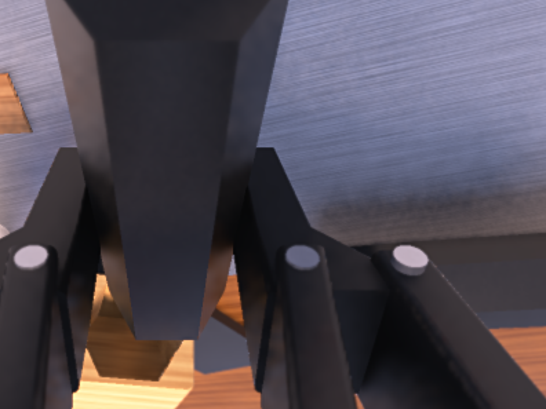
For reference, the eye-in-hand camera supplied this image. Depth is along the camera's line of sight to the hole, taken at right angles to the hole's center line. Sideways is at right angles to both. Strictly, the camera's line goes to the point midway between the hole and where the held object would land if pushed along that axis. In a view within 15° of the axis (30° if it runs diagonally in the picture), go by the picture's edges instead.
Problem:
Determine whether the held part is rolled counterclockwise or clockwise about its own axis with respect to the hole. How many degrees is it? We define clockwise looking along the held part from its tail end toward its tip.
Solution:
1 deg counterclockwise
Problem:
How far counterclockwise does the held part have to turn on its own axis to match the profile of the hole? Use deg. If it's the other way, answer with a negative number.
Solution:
-1
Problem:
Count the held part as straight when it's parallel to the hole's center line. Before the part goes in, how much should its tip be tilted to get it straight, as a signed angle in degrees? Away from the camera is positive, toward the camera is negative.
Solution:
-7°
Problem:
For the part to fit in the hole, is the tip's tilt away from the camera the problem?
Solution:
Yes
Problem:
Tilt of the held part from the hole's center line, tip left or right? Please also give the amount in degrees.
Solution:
10 deg right
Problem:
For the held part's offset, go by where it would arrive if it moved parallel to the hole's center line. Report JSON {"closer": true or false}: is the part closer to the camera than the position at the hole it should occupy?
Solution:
{"closer": false}
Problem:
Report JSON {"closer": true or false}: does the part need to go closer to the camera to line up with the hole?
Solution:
{"closer": true}
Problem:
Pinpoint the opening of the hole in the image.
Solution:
[132, 328]
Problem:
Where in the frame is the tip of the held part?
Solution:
[166, 290]
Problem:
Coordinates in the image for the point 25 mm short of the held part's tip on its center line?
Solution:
[166, 243]
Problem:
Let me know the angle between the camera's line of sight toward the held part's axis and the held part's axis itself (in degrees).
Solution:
22
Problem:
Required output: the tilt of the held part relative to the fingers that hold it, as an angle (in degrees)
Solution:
68
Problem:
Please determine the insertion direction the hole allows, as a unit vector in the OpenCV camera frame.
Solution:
[-0.21, 0.59, 0.78]
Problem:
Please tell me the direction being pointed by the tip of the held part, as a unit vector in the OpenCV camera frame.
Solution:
[0.00, 0.57, 0.82]
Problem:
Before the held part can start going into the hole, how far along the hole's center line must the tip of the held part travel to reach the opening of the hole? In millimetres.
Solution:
26 mm
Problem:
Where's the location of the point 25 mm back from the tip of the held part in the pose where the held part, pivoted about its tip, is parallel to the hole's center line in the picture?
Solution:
[191, 241]
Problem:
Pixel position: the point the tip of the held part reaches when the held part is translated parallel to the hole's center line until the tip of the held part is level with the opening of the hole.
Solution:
[147, 328]
